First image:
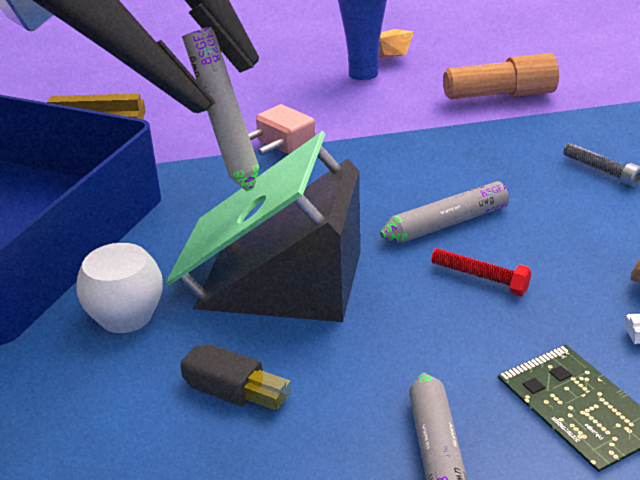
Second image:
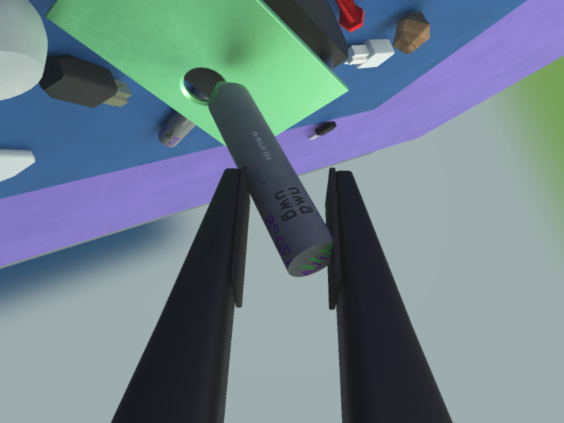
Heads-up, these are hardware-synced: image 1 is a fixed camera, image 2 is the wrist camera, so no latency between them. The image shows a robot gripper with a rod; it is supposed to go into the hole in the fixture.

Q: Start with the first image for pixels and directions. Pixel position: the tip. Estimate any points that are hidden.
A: (250, 190)
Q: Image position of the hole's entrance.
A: (251, 209)
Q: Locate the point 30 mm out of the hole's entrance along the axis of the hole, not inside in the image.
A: (205, 161)
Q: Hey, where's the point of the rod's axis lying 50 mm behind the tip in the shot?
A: (214, 83)
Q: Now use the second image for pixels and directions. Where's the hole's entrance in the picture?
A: (204, 87)
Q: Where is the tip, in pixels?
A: (220, 85)
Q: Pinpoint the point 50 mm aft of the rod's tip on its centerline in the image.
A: (277, 192)
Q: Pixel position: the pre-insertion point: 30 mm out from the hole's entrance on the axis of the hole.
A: (189, 150)
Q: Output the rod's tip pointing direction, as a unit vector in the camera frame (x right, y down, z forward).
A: [-0.39, -0.74, 0.54]
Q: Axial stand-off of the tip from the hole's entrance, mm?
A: 5 mm
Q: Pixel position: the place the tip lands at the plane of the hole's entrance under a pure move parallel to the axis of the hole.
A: (222, 76)
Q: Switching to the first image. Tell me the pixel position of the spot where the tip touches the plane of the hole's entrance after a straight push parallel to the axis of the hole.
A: (257, 197)
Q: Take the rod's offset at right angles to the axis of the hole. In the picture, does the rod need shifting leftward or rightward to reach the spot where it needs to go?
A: It needs shifting leftward.
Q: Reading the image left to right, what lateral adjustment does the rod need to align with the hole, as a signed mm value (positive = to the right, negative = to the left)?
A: -5 mm
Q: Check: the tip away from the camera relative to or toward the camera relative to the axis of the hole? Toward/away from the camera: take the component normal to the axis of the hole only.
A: away
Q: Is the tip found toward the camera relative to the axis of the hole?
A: no
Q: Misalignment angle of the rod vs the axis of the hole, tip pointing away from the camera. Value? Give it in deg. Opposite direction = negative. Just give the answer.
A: -8
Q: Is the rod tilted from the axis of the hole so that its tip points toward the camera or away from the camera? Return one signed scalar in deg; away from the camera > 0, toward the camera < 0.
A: -8
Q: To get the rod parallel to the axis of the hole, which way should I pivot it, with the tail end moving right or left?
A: left
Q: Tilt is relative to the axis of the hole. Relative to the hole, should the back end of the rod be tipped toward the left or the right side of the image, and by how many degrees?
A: Toward the left side, 25 degrees
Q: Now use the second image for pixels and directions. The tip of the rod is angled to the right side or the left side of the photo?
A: It is angled to the left side.
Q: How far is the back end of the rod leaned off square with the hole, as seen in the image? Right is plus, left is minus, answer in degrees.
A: 25°
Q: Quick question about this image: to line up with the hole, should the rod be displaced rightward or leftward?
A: It should be displaced leftward.
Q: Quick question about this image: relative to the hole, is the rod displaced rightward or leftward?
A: It's displaced rightward.
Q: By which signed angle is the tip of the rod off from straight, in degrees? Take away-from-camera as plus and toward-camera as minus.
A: +9°
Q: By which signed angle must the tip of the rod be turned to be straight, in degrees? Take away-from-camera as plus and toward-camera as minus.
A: -9°
